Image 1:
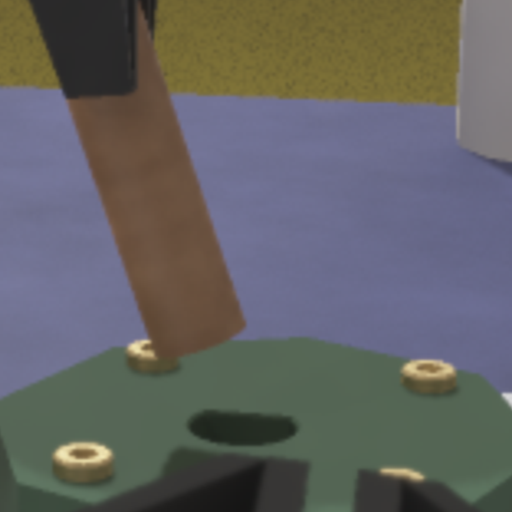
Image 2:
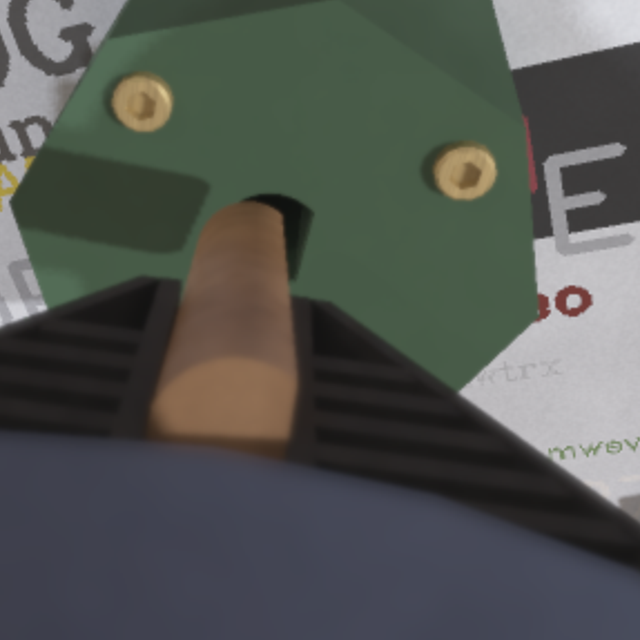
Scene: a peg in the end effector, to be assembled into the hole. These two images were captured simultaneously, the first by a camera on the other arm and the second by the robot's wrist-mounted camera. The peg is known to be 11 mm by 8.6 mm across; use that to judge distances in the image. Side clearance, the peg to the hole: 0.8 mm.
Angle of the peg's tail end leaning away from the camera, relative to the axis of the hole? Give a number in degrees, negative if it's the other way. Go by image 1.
4.4
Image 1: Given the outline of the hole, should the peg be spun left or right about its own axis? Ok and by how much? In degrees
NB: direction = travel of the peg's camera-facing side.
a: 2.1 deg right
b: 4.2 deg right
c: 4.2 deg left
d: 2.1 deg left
c
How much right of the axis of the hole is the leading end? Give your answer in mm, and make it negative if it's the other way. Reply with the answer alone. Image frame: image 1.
-5.1
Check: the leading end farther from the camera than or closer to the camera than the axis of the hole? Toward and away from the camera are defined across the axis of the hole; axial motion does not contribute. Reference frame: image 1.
Closer
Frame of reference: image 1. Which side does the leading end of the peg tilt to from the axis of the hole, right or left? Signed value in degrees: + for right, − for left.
19.2
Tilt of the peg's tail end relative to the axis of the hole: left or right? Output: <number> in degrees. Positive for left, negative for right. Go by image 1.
19.2
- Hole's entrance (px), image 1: (243, 425)
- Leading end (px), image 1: (200, 339)
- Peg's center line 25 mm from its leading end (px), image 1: (128, 127)
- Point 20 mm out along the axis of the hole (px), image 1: (246, 257)
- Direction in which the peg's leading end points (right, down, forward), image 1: [0.31, 0.91, 0.29]
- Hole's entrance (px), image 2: (270, 240)
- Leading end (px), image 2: (247, 251)
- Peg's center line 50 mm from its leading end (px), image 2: (236, 416)
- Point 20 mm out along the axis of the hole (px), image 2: (255, 338)
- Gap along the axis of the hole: 10.9 mm
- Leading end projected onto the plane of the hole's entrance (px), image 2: (256, 203)
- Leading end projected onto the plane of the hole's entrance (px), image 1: (199, 430)
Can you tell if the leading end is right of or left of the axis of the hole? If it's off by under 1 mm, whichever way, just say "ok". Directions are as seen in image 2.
Left
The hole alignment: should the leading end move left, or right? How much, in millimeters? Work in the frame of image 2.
Right, 2.4 mm
